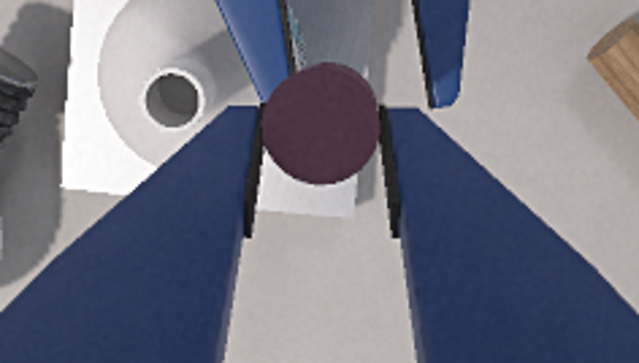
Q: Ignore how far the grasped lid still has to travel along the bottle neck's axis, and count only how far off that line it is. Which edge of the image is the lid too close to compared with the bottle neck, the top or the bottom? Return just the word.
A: top

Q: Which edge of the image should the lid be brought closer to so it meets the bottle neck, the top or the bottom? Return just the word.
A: bottom

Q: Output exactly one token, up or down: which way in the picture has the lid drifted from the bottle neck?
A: up

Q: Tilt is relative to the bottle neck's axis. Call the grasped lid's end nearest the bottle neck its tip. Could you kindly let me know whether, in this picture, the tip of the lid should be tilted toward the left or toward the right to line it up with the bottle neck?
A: The tip should be tilted toward the left.

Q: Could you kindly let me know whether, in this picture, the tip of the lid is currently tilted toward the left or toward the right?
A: The tip is tilted toward the right.

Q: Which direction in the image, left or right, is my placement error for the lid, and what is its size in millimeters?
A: Right, 30 mm

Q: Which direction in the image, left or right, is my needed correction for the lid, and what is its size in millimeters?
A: Left, 30 mm

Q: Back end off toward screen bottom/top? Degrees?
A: Toward screen top, 5°
